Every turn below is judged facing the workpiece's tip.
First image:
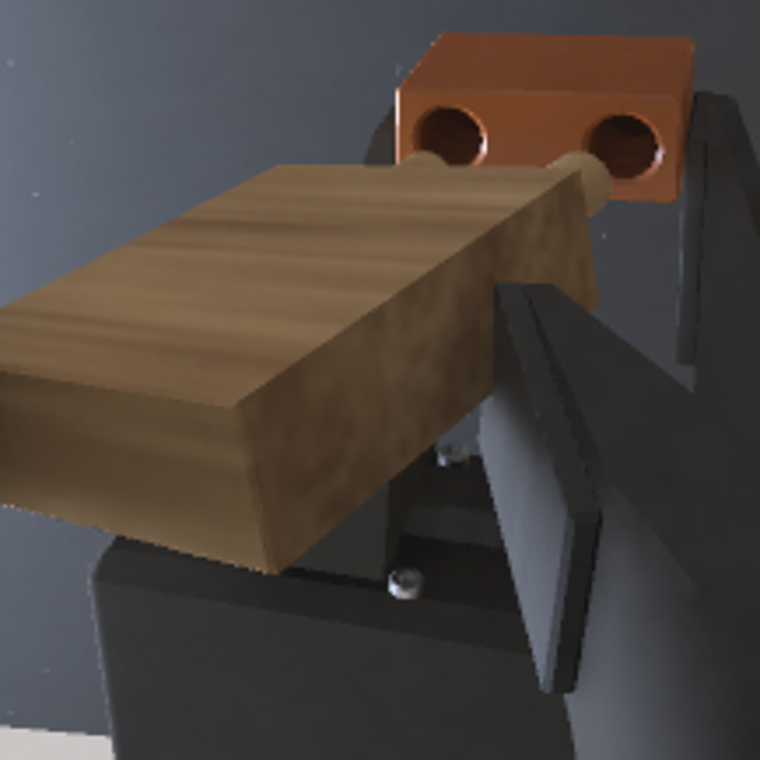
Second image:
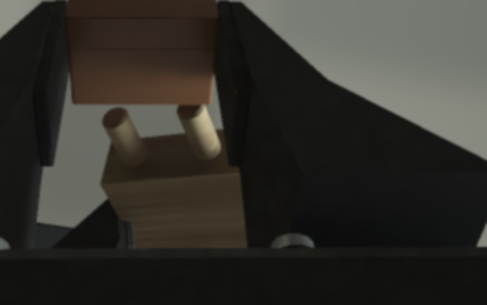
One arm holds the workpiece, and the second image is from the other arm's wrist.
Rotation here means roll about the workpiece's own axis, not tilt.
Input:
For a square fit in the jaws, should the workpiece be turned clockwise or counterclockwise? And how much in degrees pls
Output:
counterclockwise, 14°
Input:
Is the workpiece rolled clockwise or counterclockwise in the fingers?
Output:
clockwise
